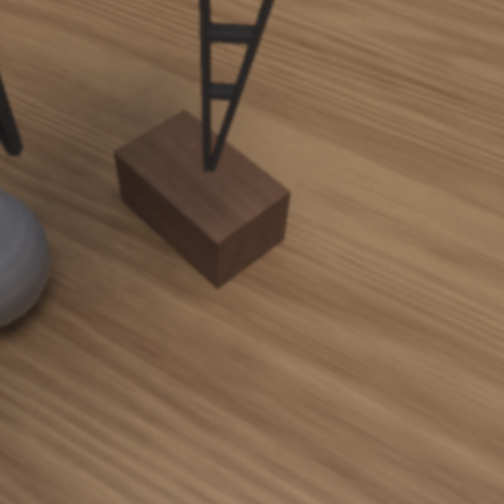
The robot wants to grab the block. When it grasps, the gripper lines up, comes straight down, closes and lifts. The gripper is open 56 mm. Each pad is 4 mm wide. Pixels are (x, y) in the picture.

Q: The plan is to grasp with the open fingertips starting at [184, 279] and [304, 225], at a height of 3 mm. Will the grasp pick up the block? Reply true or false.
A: true
